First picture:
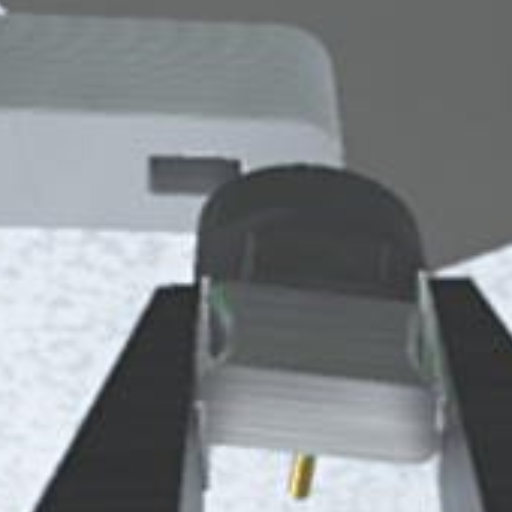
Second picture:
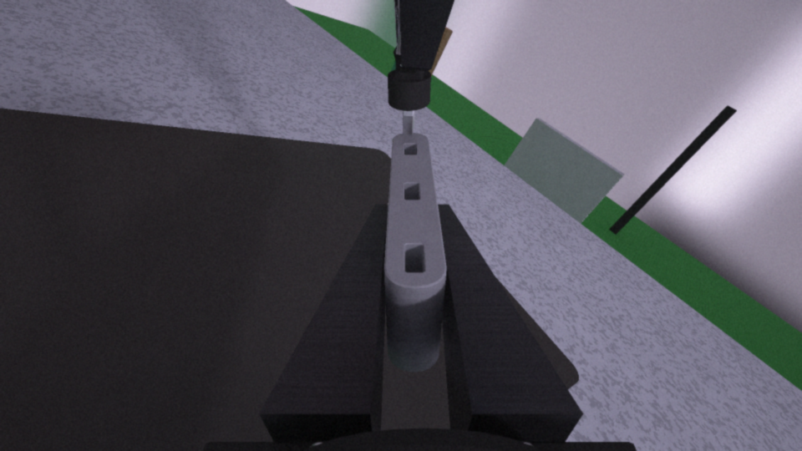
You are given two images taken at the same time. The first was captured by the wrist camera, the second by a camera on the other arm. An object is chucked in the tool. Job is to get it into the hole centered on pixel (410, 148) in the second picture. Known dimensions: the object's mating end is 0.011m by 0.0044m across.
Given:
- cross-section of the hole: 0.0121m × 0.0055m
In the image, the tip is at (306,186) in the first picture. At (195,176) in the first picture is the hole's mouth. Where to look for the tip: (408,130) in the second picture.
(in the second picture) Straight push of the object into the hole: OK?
No. Twist the object 6° counterclockwise, as seen from its rear end. Shift the object 0.8 mm right and 14.1 mm toward the camera. Then push it straight in.
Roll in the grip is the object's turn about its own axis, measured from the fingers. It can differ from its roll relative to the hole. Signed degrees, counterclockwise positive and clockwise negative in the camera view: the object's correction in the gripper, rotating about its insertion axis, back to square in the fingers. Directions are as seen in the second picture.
10°
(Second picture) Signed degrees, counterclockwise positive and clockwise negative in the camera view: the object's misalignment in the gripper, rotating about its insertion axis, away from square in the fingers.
-10°
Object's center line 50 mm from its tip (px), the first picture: (320,411)
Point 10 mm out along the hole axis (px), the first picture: (192,211)
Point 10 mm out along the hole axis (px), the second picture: (410,126)
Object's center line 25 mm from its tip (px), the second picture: (409,74)
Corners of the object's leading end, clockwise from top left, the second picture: (405,126), (414,126), (412,135), (403,134)
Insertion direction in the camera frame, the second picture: [0.00, 0.82, 0.57]
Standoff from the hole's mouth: 2.8 mm
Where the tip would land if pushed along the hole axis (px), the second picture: (408,136)
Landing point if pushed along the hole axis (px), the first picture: (305,176)
